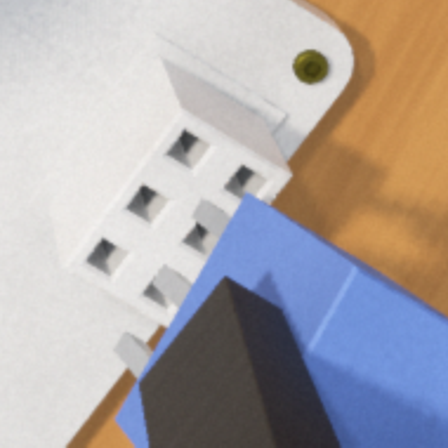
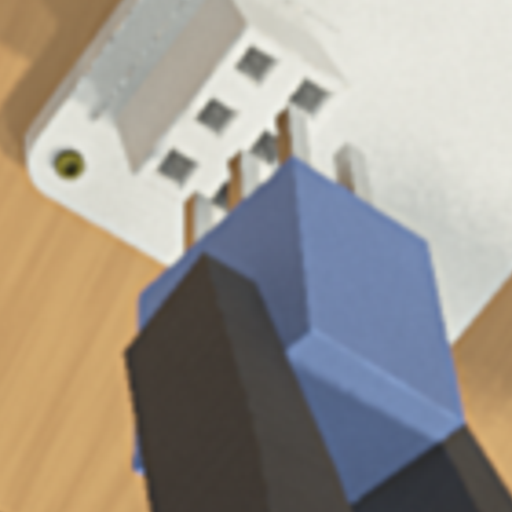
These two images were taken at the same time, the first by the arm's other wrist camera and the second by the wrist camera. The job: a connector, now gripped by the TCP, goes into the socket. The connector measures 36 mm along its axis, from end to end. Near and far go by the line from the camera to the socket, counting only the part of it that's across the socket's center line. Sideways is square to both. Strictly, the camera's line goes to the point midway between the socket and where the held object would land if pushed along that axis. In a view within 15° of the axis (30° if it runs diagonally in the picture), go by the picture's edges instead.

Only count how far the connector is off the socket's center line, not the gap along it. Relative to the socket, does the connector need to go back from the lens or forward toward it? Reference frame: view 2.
Back from the lens, 1.0 mm.
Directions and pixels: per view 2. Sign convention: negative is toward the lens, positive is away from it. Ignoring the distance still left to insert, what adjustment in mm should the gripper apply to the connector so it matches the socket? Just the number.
1.0
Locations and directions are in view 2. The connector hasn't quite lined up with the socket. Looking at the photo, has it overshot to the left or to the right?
It has overshot to the right.
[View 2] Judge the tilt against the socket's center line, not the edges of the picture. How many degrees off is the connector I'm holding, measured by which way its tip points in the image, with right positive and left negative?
15°
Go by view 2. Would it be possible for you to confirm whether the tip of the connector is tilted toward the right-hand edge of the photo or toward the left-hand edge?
It is tilted toward the right-hand edge.
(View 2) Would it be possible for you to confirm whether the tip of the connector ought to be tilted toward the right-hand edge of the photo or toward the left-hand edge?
It ought to be tilted toward the left-hand edge.
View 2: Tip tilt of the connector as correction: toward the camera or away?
As correction, the tip should be tilted 7° away from the camera.
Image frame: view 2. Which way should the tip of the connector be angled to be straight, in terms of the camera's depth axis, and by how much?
Away from the camera, 7°
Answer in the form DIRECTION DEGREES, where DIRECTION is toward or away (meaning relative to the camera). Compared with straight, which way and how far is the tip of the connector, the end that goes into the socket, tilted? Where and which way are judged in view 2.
toward 7
